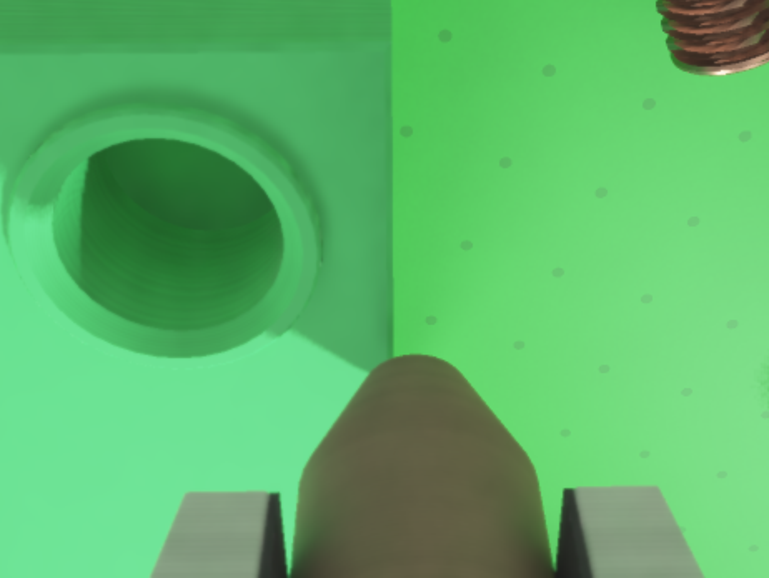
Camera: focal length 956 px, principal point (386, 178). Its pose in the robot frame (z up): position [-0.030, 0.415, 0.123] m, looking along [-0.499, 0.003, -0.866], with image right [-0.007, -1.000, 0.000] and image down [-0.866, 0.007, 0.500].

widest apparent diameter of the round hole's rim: 239 px
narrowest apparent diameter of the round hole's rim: 190 px

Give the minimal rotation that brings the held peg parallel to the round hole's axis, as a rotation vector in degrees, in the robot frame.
[0, 0, 0]
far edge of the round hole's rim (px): (160, 342)
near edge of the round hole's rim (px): (169, 149)

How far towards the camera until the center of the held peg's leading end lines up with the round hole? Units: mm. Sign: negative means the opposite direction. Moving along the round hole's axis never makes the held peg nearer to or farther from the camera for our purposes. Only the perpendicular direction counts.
12
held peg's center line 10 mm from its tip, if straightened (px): (417, 471)

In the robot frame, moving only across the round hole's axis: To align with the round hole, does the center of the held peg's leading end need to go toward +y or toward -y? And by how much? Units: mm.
24 mm +y

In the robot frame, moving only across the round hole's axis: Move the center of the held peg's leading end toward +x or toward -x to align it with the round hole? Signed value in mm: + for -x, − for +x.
-16

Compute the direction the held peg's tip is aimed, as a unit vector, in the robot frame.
[0.00, 0.00, -1.00]
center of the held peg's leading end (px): (414, 396)
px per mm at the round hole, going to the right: 10.6
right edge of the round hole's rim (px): (281, 266)
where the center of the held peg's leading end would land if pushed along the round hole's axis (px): (414, 376)
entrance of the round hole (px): (164, 251)
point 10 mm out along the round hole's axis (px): (141, 316)
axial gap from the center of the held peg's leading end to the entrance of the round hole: 3 mm
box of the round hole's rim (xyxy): [45, 149, 281, 342]
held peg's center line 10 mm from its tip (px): (417, 471)
